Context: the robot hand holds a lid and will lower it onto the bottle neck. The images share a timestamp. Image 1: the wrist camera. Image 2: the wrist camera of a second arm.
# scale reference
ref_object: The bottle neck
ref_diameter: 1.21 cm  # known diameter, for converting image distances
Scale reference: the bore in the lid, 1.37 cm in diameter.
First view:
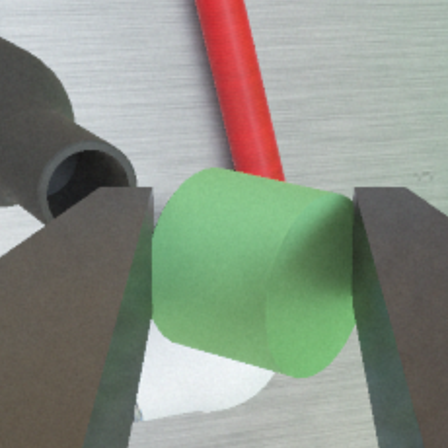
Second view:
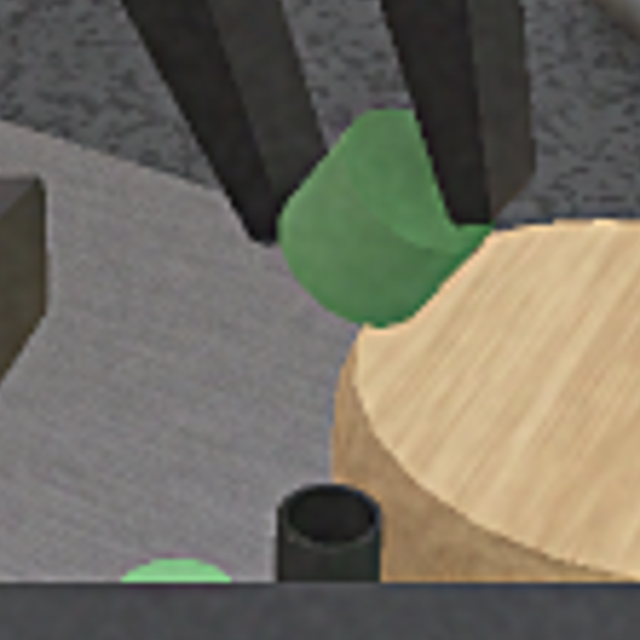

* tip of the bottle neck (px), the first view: (88, 192)
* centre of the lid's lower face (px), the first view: (199, 256)
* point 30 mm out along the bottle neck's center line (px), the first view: (186, 259)
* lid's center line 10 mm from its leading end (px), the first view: (283, 277)
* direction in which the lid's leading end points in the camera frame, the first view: [-0.82, -0.19, 0.54]
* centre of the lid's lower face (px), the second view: (353, 257)
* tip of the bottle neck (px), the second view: (330, 515)
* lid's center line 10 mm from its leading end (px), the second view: (401, 202)
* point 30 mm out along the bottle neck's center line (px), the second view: (345, 291)
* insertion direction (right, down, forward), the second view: [-0.08, 0.85, 0.52]
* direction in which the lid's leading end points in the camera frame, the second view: [-0.52, 0.57, 0.64]
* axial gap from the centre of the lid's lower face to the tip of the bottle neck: 33.5 mm
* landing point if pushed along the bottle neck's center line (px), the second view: (335, 509)
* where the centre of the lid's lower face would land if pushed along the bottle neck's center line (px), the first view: (88, 181)
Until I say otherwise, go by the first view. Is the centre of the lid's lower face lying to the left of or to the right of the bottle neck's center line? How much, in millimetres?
0.0 mm
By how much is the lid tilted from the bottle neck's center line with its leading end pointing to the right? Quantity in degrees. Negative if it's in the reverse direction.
-31
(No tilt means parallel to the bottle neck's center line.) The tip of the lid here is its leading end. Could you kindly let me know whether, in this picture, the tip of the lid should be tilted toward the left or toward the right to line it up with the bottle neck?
The tip should be tilted toward the right.
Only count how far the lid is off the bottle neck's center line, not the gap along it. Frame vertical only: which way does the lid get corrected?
Toward the bottom
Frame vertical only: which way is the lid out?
Toward the top
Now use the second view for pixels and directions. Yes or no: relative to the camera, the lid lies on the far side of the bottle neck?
Yes
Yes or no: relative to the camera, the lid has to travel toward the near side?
Yes
